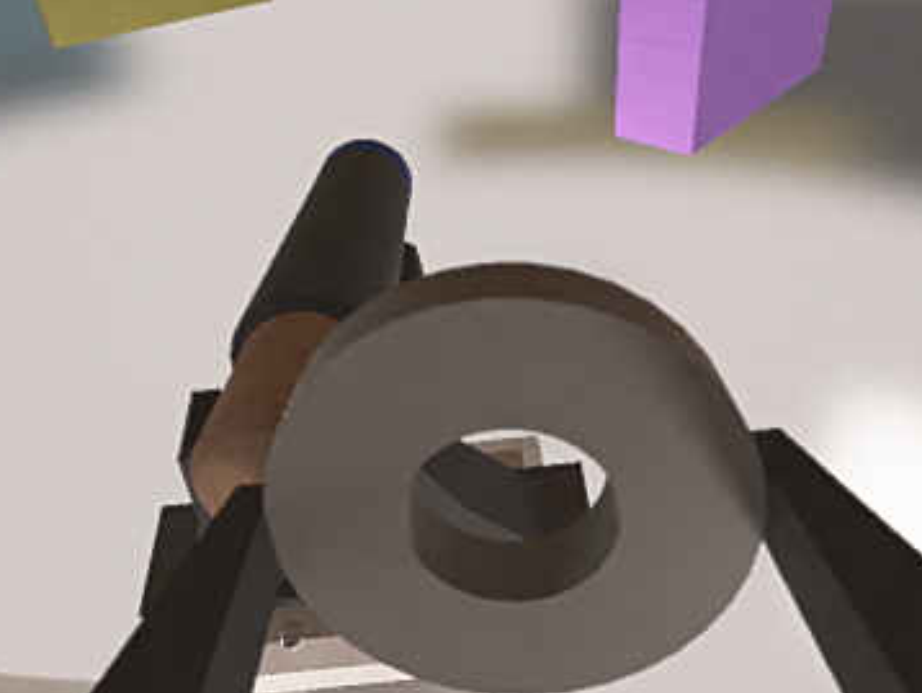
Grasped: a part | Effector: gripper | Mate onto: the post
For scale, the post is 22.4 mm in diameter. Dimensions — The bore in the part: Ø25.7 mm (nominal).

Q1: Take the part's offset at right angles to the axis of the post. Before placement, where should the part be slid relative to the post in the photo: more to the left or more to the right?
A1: It should be slid more to the left.
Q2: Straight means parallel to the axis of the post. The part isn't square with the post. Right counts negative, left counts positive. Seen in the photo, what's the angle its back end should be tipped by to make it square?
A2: -4°
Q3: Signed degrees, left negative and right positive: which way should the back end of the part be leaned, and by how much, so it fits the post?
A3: +4°
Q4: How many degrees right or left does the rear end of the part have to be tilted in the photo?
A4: 4° right.
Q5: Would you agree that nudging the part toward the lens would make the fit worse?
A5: Yes
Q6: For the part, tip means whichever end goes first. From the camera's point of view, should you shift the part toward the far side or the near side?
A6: The far side
